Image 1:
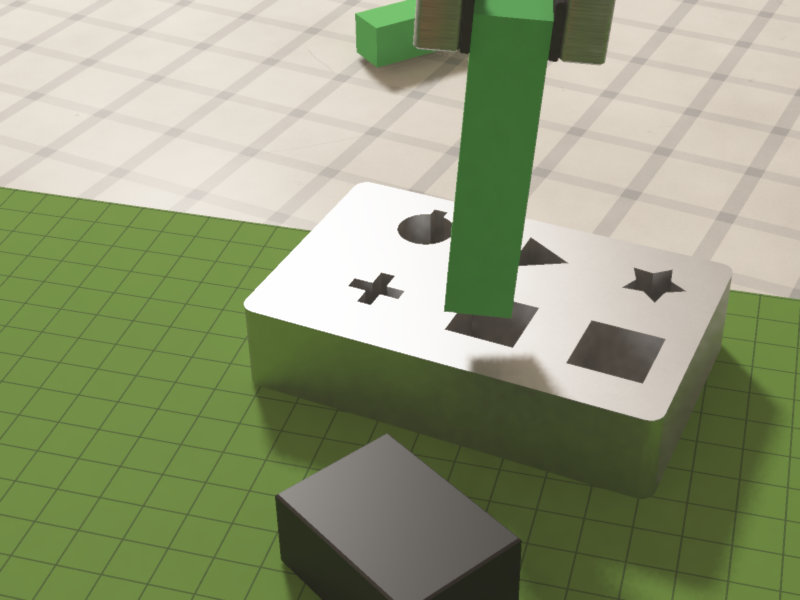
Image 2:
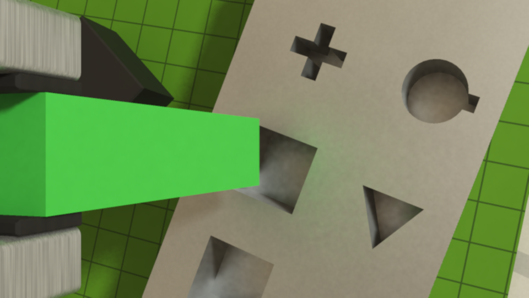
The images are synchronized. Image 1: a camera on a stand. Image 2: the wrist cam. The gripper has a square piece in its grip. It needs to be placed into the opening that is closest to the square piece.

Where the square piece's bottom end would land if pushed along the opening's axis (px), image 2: (245, 155)

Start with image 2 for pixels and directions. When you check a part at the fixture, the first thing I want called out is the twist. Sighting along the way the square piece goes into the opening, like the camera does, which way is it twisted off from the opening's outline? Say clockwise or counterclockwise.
counterclockwise

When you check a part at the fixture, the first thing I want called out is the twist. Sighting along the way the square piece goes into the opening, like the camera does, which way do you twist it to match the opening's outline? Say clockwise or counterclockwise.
clockwise

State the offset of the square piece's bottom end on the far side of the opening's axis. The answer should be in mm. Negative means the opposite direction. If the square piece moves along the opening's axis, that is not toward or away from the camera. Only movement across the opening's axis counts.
8.8

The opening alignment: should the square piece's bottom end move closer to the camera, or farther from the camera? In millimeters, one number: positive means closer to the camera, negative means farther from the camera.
8.8
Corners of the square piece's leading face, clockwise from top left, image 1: (447, 270), (512, 277), (511, 318), (443, 311)

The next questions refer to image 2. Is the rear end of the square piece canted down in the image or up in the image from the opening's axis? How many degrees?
Down, 5 degrees

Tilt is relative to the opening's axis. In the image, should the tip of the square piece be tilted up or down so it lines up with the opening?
down
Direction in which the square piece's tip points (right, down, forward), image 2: [0.35, 0.00, 0.94]
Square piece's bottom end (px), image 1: (478, 294)
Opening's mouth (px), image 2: (273, 168)
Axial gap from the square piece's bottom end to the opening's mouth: 13.9 mm
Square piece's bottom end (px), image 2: (228, 151)
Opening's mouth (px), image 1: (492, 318)

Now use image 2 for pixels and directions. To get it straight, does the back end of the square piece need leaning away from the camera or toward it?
Toward the camera

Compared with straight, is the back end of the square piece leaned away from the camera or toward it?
Away from the camera
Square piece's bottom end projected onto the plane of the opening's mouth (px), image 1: (477, 336)
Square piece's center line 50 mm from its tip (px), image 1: (498, 129)

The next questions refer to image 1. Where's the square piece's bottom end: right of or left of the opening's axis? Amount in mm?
Left, 3.8 mm

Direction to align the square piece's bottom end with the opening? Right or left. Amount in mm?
Right, 3.8 mm
